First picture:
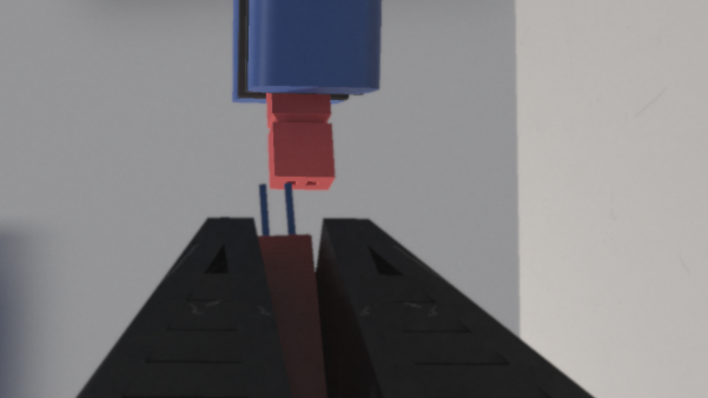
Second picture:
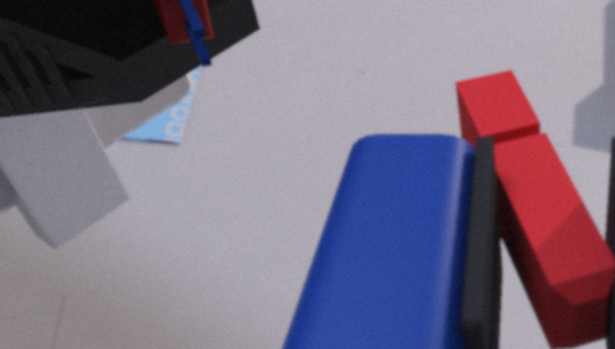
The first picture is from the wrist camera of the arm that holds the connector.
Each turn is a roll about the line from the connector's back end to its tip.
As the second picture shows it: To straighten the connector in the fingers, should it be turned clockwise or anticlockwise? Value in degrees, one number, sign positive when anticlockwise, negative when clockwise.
6

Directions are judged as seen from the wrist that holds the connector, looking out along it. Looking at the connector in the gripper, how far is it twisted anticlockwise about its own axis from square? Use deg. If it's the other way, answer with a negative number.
6
